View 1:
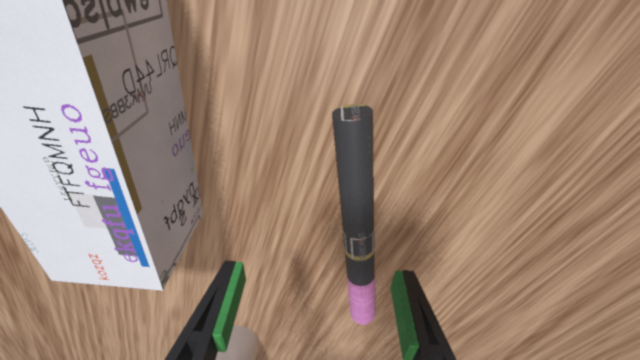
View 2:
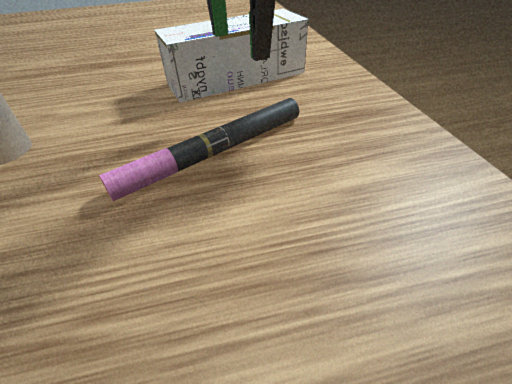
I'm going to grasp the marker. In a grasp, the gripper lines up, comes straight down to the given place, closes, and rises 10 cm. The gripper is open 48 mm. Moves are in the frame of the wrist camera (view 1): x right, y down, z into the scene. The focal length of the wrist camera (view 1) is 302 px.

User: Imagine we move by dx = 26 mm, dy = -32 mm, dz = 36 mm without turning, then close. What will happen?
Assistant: It's held firmly, and lifts cleanly.

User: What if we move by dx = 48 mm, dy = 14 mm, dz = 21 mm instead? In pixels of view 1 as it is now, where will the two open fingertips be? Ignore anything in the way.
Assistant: (378, 290) and (500, 297)

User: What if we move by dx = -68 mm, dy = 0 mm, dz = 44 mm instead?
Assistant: (125, 242) and (226, 247)
